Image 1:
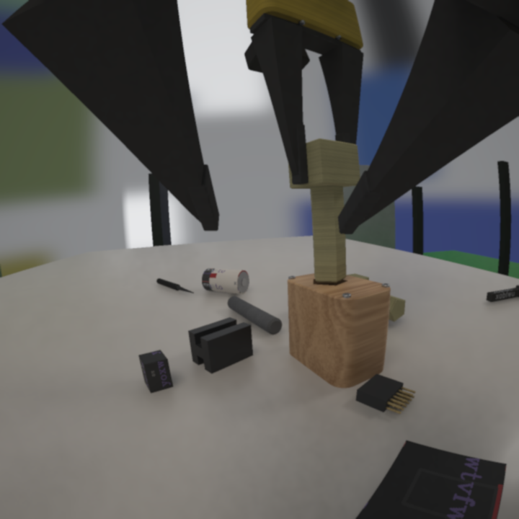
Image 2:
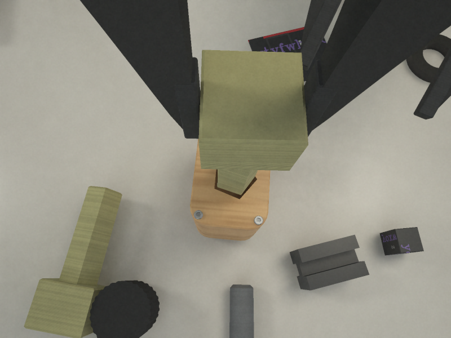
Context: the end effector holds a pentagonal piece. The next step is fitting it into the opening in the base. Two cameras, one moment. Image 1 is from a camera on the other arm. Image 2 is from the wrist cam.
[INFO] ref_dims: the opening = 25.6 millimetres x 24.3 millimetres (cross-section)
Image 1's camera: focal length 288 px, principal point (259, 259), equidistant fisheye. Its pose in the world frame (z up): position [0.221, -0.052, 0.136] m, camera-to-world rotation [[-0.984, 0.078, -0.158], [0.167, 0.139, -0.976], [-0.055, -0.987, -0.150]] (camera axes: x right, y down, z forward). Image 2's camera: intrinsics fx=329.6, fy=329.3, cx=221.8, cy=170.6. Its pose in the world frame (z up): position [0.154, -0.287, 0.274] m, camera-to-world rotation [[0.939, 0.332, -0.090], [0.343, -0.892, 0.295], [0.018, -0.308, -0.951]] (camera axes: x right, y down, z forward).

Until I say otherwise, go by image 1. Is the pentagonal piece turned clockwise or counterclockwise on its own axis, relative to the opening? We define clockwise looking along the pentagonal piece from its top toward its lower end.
Counterclockwise
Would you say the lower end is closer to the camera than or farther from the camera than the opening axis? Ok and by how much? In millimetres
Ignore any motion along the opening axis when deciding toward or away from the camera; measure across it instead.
Closer, 0.2 mm
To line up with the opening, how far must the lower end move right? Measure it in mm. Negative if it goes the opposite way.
-0.2
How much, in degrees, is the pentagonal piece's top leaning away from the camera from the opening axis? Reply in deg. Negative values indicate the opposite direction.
0
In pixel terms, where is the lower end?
(329, 279)
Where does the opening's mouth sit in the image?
(328, 281)
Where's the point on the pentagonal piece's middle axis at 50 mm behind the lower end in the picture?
(326, 205)
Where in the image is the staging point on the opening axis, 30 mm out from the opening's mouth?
(328, 237)
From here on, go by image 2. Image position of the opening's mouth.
(234, 177)
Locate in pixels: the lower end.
(234, 176)
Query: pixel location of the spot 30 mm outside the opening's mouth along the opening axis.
(237, 159)
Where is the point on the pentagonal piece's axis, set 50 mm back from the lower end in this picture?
(242, 142)
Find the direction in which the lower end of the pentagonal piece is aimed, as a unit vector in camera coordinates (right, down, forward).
[-0.03, 0.31, 0.95]
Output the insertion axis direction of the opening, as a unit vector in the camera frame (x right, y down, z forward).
[-0.02, 0.31, 0.95]
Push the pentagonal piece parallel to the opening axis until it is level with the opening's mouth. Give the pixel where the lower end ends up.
(234, 176)
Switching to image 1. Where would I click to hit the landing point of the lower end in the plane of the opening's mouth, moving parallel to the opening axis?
(329, 281)
